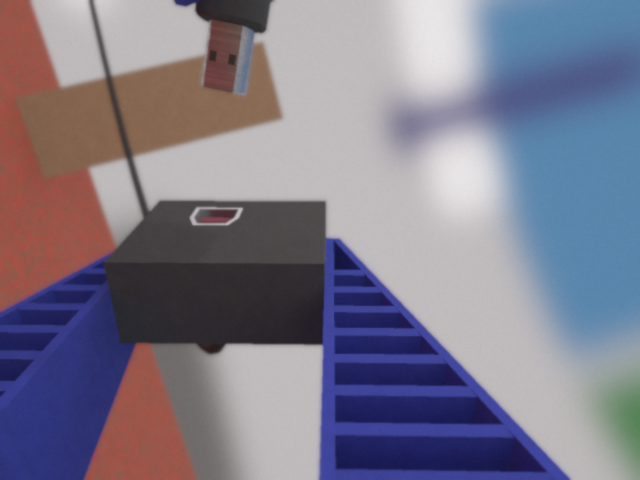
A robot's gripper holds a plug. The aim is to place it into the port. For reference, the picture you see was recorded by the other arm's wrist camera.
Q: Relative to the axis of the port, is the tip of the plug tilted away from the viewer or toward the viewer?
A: Toward
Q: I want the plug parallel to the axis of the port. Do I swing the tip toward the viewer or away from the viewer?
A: Away
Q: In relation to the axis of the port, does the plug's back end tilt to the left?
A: No
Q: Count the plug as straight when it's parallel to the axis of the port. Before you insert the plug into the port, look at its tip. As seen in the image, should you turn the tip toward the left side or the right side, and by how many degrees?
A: The right side, 13.3 degrees
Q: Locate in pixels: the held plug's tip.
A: (222,90)
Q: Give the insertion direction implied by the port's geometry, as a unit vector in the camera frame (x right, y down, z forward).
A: [0.00, 0.91, 0.42]
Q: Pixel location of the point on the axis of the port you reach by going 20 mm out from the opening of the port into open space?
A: (205,121)
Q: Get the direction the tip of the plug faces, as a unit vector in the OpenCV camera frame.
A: [-0.19, 0.95, 0.24]
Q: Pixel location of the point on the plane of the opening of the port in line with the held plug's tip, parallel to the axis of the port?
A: (232,216)
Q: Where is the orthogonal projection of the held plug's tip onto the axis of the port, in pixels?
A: (202,90)
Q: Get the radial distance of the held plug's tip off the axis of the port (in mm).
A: 4 mm
